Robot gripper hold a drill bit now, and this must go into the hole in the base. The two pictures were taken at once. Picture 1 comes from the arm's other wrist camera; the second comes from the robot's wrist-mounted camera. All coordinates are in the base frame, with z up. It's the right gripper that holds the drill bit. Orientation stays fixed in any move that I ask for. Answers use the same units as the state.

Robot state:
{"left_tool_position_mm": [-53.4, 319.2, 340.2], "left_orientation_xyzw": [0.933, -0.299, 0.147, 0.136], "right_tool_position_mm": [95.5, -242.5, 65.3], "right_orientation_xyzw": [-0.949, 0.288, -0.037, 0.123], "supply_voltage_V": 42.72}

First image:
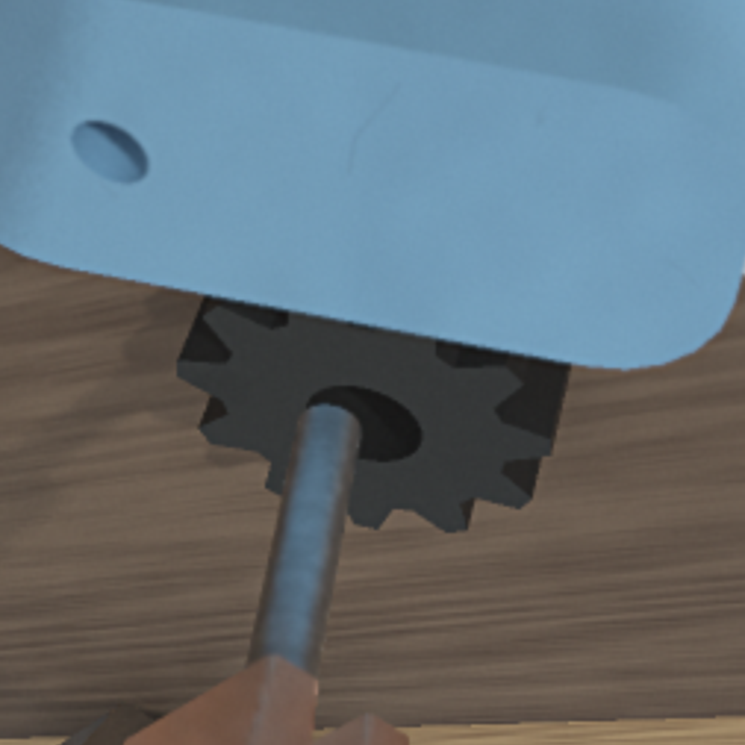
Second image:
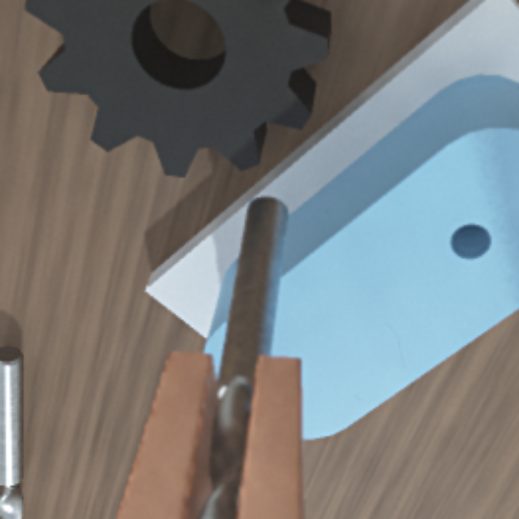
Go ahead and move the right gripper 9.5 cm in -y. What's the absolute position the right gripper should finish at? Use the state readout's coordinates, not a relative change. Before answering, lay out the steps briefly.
Now at [95.5, -242.5, 65.3]
Move by [0.0, -95.0, 0.0]
x: 95.5 + 0.0 = 95.5
y: -242.5 - 95.0 = -337.5
z: 65.3 + 0.0 = 65.3
Answer: [95.5, -337.5, 65.3]
